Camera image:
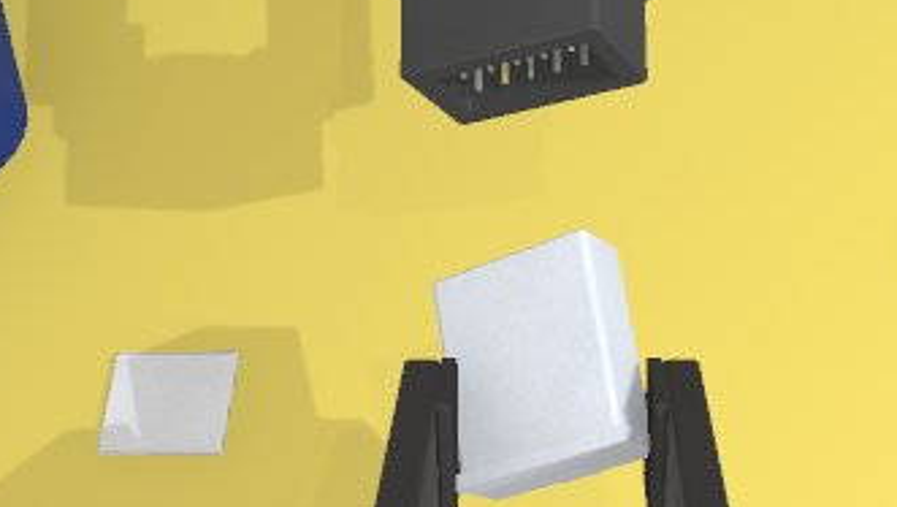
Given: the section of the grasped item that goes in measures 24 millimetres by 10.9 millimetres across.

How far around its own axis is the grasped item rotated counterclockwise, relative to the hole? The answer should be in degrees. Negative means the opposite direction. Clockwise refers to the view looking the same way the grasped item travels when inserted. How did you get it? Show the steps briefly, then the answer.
Across its leading end, its midline runs from [450, 292] to [601, 238]
Matched to the hole, that would run from [449, 291] to [603, 239]
So it's rolled about 2° counterclockwise
Answer: 2
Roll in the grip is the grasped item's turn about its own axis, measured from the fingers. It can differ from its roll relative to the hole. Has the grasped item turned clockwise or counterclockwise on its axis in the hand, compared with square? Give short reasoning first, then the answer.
Across its leading end, its midline runs from [450, 292] to [601, 238]
Square in the fingers, that would run from [437, 279] to [610, 253]
So it's rolled about 28° counterclockwise
Answer: Counterclockwise
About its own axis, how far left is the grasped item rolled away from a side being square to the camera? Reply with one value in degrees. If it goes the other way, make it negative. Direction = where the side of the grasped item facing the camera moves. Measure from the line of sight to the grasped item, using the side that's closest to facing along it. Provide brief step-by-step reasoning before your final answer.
Across its leading end, its midline runs from [450, 292] to [601, 238]
Square to the camera, that would run from [437, 280] to [610, 251]
So it's rolled about 26° left
Answer: 26
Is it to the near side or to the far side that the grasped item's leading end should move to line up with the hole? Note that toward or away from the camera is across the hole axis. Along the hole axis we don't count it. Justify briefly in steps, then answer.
Leading end at [524, 266], hole at [524, 80]
Gap along the axis ≈ 26.7 mm
Pushed straight in, it lands at [523, 88]
Its miss has a component of 8.7 px to the far side
Scale that way ≈ 3.37 px/mm
Offset = 8.7 / 3.37 = 2.6 mm
Answer: Near side
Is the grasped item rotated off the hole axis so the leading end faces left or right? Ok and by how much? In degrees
9 degrees left
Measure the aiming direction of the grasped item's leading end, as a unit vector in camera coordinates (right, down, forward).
[-0.17, -0.95, 0.28]
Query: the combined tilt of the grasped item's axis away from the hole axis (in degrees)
9
